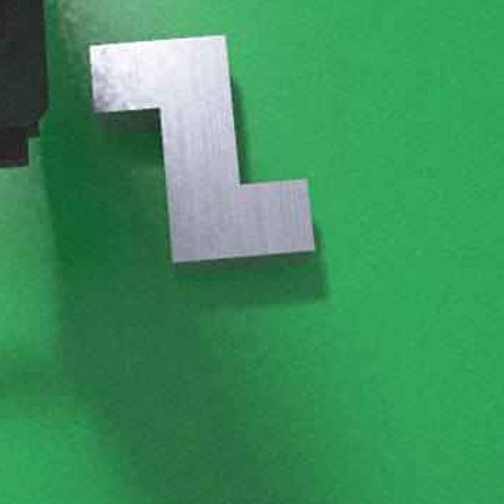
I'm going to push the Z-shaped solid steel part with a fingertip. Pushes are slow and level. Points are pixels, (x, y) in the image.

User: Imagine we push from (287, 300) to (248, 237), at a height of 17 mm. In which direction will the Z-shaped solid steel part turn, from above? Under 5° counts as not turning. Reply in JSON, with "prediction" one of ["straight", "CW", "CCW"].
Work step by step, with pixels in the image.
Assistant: In the image, it goes mostly up.
The center of mass is at (199, 156).
The push's line passes through the center of mass.
Pushing up, through the center of mass, slides it with almost no turn.
Answer: {"prediction": "straight"}
